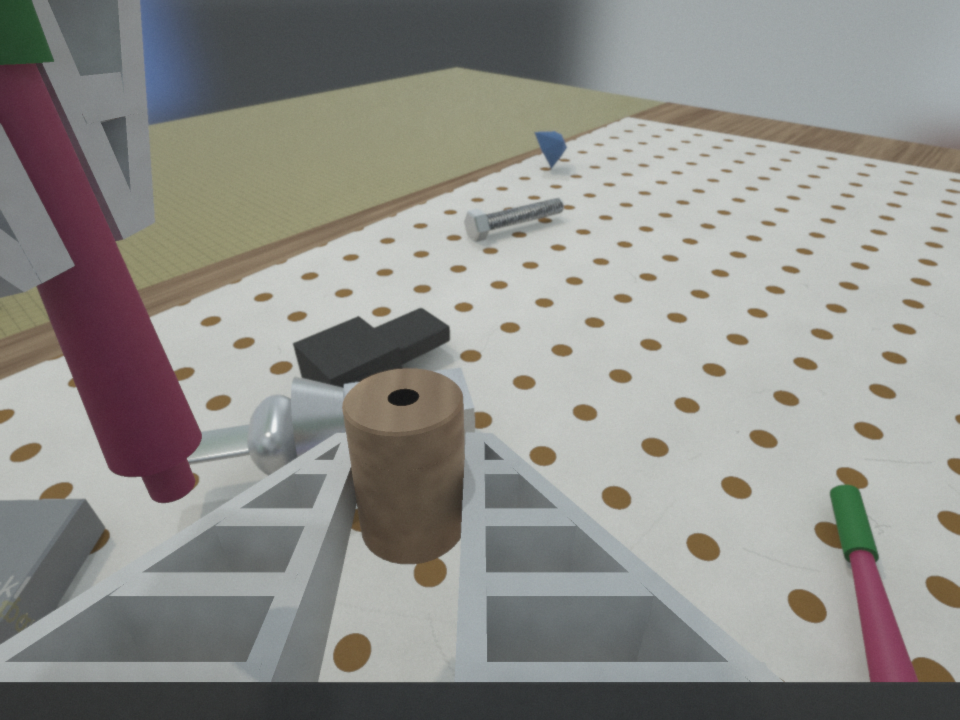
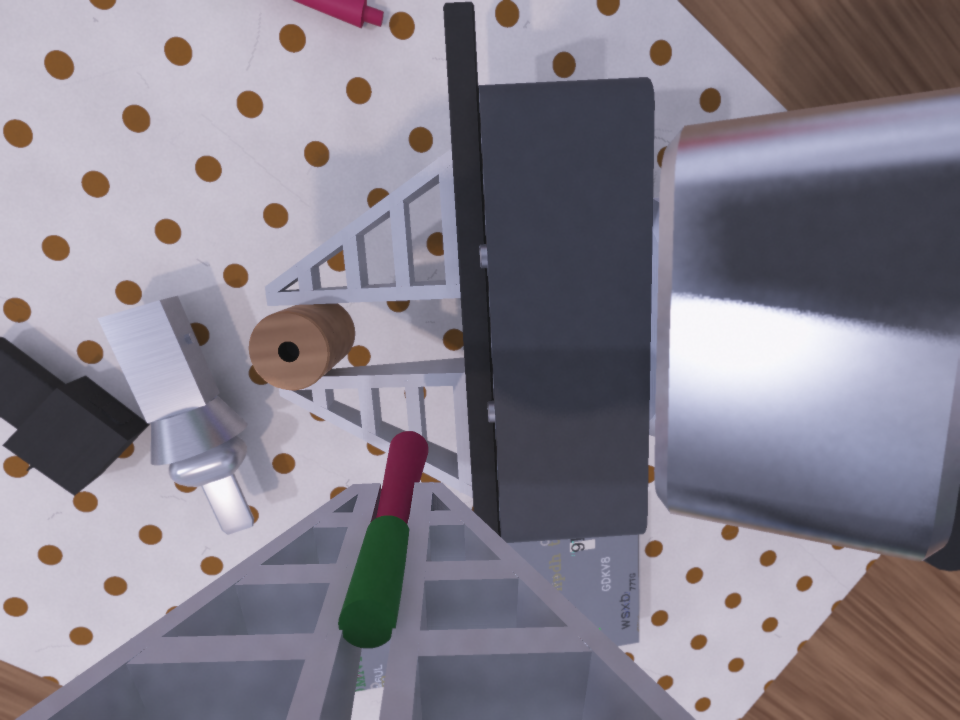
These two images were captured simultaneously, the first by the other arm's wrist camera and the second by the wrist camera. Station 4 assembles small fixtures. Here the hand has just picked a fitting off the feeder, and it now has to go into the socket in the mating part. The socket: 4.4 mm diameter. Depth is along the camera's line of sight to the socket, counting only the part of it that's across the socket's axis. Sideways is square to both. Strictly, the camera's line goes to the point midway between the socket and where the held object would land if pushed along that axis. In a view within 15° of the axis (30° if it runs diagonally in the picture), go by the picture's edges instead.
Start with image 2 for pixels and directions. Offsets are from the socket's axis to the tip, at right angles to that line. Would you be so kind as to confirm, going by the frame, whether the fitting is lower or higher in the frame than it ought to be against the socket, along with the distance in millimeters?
Lower, 16.9 mm
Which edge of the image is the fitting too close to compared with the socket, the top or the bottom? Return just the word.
bottom
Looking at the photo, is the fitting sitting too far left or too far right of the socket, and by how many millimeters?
Too far right, 25.5 mm
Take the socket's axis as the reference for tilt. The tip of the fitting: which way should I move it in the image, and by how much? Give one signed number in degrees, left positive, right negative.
-2°
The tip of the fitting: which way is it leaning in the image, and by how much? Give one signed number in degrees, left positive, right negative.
2°
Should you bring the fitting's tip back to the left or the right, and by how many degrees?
The right, 2°
